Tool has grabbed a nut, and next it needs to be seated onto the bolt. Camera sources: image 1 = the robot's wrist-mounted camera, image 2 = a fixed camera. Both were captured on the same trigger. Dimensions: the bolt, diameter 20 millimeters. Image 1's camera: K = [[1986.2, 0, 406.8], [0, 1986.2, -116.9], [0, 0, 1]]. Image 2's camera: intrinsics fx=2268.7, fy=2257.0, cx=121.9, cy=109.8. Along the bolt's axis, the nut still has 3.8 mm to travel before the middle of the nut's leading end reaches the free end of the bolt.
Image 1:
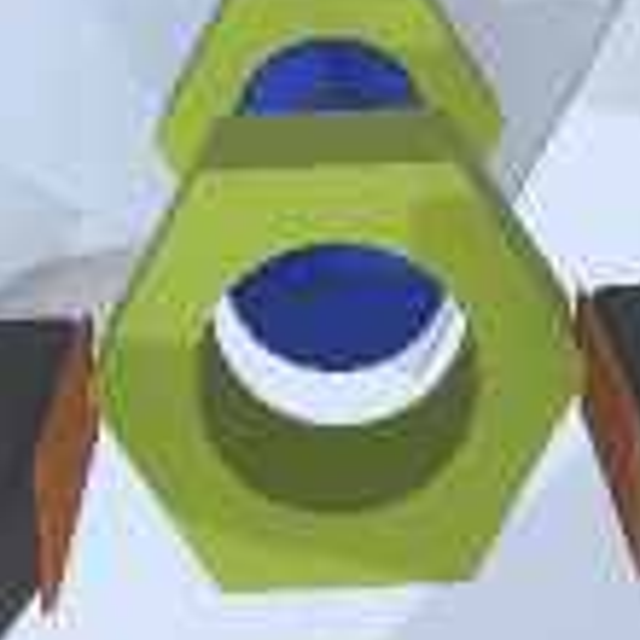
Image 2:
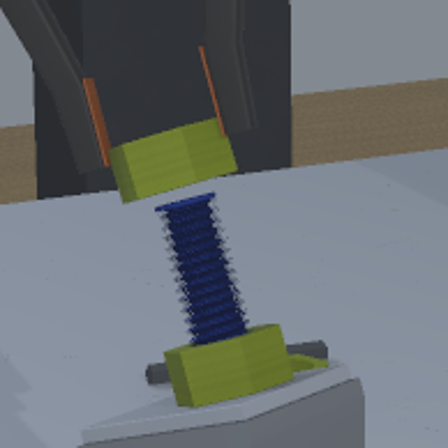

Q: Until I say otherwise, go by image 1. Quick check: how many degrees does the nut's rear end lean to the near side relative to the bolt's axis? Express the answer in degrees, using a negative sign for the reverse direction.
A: 0
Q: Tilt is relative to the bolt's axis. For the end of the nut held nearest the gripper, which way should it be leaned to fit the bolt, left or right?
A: right
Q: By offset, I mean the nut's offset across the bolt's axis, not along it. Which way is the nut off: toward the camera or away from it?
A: Away from the camera, 2.0 mm.
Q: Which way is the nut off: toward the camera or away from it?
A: Away from the camera, 2.0 mm.
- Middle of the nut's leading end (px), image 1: (340, 302)
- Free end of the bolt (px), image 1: (337, 264)
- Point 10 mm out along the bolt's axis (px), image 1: (339, 304)
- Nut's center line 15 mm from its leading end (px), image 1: (337, 370)
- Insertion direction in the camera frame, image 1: [-0.05, -0.13, 0.99]
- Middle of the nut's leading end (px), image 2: (180, 187)
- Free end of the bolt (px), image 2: (184, 199)
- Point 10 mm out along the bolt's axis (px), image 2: (176, 167)
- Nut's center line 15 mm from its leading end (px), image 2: (165, 140)
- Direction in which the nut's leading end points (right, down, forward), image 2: [0.28, 0.96, -0.04]
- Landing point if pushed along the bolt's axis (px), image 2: (183, 199)
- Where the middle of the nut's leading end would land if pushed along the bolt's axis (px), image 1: (339, 287)
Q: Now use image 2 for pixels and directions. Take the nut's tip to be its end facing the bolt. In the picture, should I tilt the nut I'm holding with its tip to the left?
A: Yes
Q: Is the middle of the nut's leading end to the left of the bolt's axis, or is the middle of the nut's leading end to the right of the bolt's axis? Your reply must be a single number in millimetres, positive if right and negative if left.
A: -0.4
